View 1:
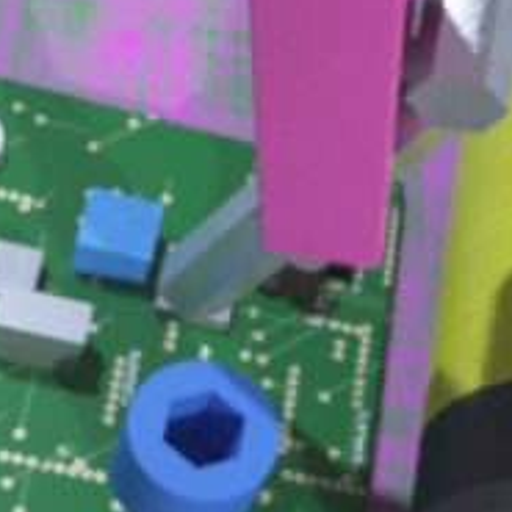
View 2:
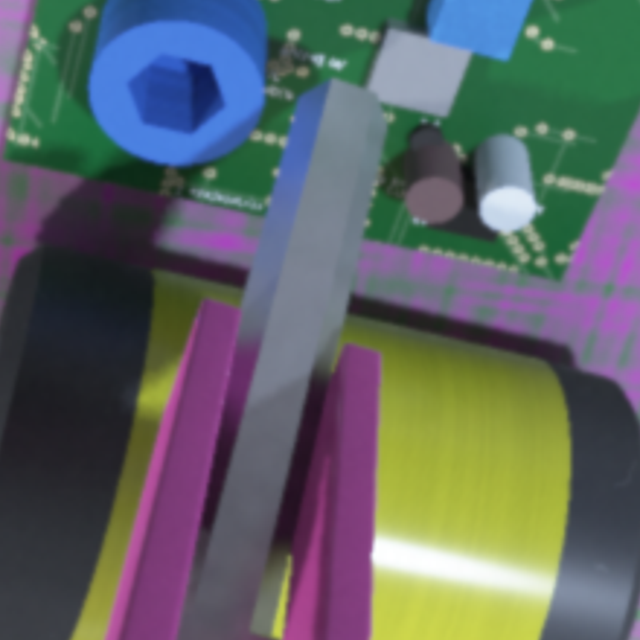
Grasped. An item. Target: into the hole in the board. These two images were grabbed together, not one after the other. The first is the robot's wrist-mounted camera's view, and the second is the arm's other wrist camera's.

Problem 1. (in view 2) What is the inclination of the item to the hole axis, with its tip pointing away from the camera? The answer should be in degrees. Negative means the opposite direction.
-12.1
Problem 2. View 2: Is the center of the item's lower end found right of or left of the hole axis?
right
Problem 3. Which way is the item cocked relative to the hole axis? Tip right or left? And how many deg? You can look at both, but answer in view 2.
9.7° right
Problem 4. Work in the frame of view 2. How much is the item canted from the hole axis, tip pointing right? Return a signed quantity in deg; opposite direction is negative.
+9.7
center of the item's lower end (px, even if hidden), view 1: (190, 286)
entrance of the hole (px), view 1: (204, 429)
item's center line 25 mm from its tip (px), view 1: (293, 202)
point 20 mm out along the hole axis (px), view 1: (246, 337)
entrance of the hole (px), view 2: (176, 94)
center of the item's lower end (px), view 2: (344, 107)
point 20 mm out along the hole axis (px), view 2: (159, 228)
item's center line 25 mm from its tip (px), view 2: (290, 321)
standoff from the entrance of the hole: 2.7 mm
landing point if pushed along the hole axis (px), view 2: (344, 91)
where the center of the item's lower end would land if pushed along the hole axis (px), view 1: (185, 299)
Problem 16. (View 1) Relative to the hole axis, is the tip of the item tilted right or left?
left
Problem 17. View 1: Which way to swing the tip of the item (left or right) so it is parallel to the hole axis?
right
